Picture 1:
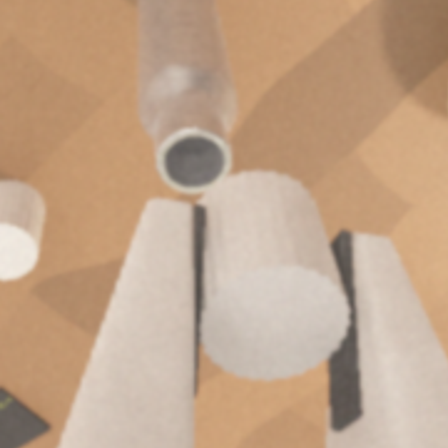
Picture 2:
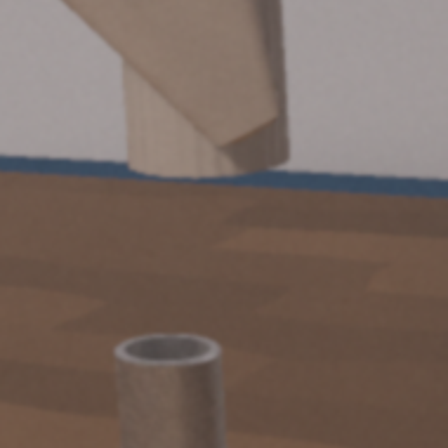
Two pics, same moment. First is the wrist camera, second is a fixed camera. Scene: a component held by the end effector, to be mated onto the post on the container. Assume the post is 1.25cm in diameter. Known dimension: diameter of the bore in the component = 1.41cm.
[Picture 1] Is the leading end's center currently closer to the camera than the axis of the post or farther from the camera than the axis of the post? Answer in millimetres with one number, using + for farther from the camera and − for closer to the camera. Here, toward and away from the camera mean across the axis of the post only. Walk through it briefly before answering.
Picture 1: leading end at [254, 225], post at [194, 162]
Picture 2: leading end at [208, 161], post at [167, 348]
Let g be the gap along the axis, d the offset away from picture 1's camera, and s the offset to the right in picture 1
s ≈ 7.5 mm
In picture 1 it looks 9.6 mm out along the axis: 0.53 g + 0.85 d - 0.04 s = 9.6
In picture 2 it looks 21.3 mm out along the axis: 0.96 g - 0.12 d - 0.26 s = 21.3
Solving: g = 23.8 mm, d = -3.2 mm
Answer: -3.2
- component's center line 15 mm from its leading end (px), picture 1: [268, 296]
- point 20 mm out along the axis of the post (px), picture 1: [202, 234]
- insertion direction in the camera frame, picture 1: [-0.11, -0.51, 0.85]
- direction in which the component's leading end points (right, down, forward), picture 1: [-0.11, -0.51, 0.85]
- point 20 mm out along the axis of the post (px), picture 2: [157, 186]
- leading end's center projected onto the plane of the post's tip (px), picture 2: [220, 360]
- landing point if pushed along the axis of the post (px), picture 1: [237, 139]

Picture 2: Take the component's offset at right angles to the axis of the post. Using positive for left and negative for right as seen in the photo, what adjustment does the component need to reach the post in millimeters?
+6.0 mm

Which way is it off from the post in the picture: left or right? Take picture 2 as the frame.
Right
